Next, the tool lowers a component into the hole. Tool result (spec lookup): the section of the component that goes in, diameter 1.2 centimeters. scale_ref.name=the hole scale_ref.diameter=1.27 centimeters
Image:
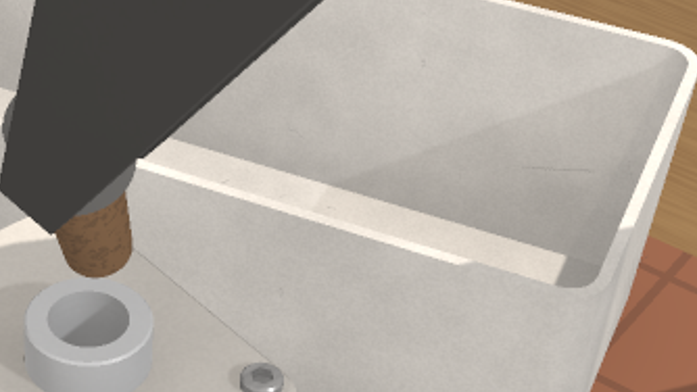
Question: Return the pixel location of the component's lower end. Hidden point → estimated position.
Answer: x=98, y=248
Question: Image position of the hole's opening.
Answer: x=88, y=318
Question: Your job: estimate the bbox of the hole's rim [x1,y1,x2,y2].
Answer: [47, 291, 129, 347]
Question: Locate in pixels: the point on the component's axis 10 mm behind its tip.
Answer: x=88, y=211
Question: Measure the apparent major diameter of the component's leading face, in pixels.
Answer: 70 px
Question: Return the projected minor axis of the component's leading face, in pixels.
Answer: 58 px
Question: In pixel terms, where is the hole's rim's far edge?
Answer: x=88, y=291
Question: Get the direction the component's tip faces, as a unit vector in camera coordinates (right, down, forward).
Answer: [0.16, 0.45, 0.88]
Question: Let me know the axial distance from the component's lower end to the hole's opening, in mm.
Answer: 12.0 mm
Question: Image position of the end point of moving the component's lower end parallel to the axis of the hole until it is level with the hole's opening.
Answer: x=97, y=307
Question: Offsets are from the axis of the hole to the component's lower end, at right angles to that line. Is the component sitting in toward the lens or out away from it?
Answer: out
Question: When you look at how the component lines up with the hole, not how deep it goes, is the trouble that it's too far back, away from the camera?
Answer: Yes
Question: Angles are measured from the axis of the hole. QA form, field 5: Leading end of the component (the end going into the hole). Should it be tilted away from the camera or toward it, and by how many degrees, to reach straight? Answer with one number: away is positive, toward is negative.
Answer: -17°
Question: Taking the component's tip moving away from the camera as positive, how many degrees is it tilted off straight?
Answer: 17°
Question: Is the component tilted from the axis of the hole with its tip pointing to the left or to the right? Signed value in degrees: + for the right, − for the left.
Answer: 8
